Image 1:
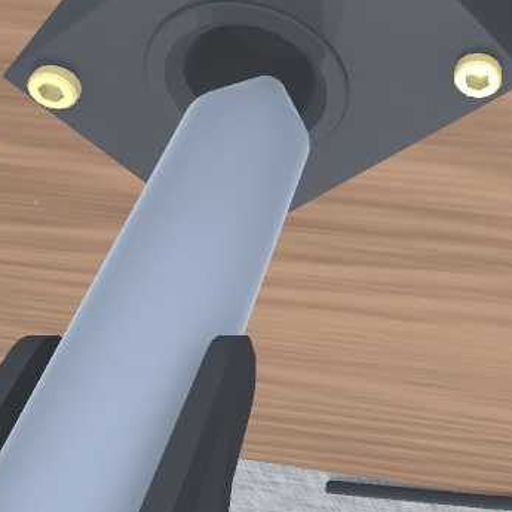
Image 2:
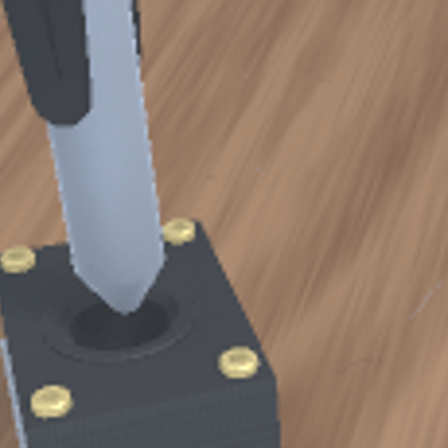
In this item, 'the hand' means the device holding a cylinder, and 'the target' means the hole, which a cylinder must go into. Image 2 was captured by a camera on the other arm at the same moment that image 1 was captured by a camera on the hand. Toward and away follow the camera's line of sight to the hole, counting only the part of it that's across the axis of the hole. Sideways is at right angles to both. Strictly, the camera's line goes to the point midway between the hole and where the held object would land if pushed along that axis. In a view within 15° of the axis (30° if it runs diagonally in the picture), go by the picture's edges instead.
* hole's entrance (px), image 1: [246, 86]
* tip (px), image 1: [268, 88]
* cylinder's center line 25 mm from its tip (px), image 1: [210, 217]
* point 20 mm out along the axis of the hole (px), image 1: [203, 185]
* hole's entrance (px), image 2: [118, 315]
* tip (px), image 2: [126, 306]
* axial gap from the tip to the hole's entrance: 0 mm
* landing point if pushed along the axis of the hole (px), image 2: [126, 307]
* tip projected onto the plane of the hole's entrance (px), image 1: [269, 87]
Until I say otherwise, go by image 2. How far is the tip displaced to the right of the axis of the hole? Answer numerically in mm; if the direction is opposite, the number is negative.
+2
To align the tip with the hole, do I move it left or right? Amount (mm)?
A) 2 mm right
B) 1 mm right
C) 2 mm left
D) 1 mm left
C
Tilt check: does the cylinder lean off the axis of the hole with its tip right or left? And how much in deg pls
0.8° right
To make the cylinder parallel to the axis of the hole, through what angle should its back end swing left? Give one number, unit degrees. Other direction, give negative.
-0.8
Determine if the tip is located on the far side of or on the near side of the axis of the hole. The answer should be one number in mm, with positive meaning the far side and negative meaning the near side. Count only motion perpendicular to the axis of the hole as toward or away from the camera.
+3
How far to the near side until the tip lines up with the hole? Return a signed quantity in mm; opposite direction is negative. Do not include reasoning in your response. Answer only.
+3
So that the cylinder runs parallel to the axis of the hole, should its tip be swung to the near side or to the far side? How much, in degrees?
1.5° to the near side
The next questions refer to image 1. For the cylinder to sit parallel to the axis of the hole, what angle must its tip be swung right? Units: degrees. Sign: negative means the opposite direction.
-1.5
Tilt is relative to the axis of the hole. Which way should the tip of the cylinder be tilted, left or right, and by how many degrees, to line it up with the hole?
Left, 1.5 degrees
